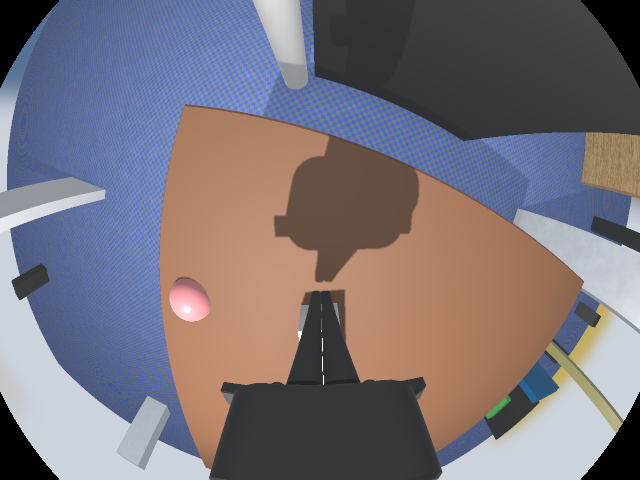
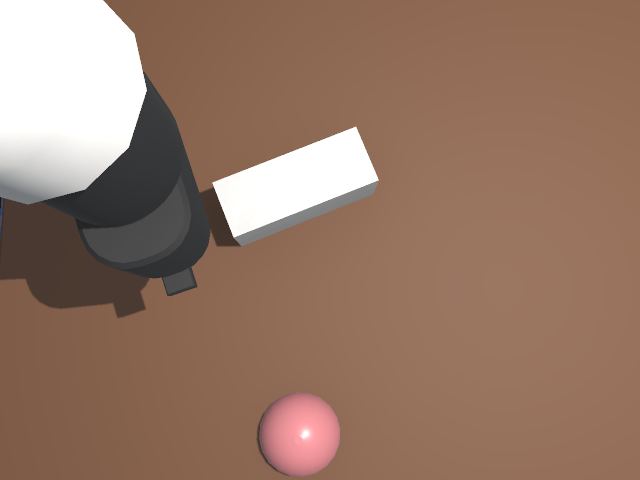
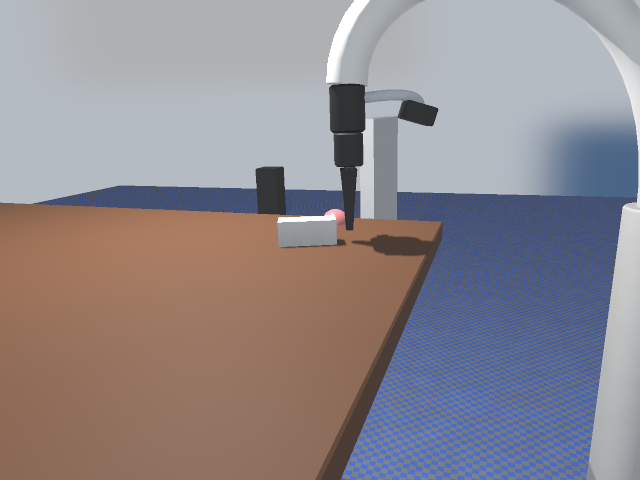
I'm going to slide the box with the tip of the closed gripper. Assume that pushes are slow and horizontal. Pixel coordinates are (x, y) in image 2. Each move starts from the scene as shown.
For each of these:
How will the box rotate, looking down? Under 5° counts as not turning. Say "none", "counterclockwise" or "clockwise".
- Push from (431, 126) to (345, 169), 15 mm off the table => none
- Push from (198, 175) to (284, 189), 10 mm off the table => counterclockwise
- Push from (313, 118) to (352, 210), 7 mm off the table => clockwise
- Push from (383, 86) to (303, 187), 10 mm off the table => clockwise
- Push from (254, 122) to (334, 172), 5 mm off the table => clockwise
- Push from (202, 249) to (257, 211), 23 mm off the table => none
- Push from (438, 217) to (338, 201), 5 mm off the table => counterclockwise
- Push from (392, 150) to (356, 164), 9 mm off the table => none
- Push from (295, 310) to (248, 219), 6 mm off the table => clockwise
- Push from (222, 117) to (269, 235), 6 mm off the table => counterclockwise
